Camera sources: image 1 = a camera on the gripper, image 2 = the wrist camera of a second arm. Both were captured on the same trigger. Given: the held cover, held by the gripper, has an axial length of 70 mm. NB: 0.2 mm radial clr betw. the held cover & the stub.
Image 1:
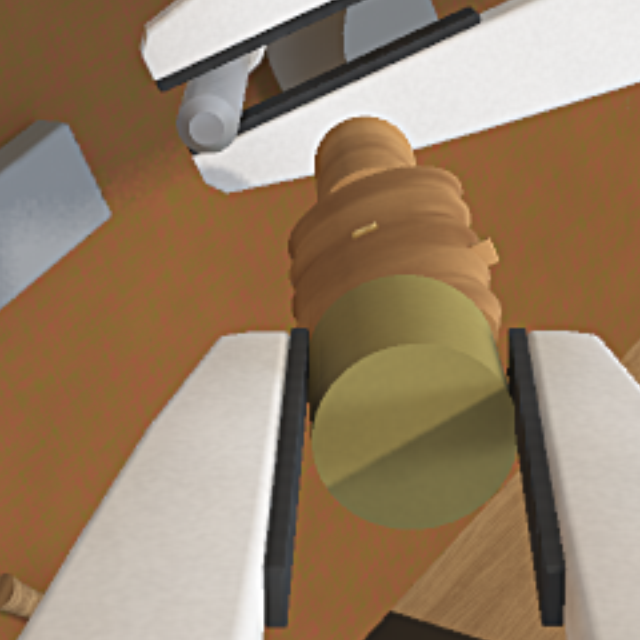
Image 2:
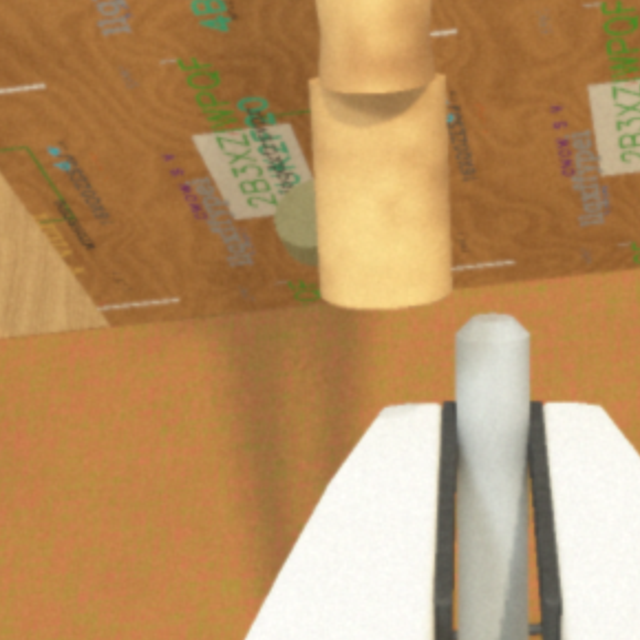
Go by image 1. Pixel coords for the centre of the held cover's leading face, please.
(364, 163)
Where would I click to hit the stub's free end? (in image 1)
(206, 128)
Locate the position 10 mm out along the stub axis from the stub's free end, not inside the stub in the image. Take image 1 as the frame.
(200, 155)
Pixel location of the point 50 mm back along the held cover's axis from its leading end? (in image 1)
(397, 339)
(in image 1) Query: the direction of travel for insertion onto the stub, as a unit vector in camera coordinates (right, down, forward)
[-0.02, -0.37, 0.93]
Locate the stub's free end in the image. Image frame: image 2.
(492, 318)
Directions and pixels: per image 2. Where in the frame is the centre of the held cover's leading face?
(386, 294)
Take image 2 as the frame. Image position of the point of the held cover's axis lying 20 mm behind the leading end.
(376, 64)
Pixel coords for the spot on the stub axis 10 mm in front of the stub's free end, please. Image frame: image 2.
(492, 217)
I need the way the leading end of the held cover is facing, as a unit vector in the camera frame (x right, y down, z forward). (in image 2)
[0.03, 0.96, 0.28]
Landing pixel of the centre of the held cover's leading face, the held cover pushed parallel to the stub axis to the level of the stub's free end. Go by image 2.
(387, 357)
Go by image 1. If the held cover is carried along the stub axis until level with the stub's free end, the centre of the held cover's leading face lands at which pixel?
(363, 147)
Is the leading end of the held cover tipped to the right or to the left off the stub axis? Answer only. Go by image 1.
left
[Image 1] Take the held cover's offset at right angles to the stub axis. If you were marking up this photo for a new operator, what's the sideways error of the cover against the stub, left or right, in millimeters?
Right, 18.7 mm
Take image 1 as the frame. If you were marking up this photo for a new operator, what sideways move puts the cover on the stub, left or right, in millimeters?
Left, 18.7 mm
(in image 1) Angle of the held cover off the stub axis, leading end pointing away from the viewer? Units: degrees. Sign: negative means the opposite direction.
+1
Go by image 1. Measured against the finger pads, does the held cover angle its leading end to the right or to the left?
left
